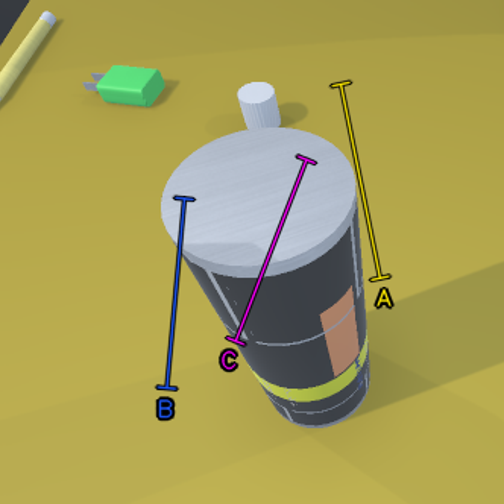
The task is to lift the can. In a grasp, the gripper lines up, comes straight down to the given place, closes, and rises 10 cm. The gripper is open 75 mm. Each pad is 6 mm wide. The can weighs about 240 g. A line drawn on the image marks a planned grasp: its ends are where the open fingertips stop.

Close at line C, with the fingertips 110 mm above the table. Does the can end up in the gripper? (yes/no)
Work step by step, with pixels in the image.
Open fingertips: (235, 341) and (306, 159)
Way in: clear.
The fingers overlap it by 24 mm from their tips.
Width at the pads: 52 mm
Once gripped, the pads press on it head-on.
Weight: about 240 g
Center of mass: (298, 312), 3 mm horizontally from the middle of where it's gripped
The pads can hold that.
Answer: yes
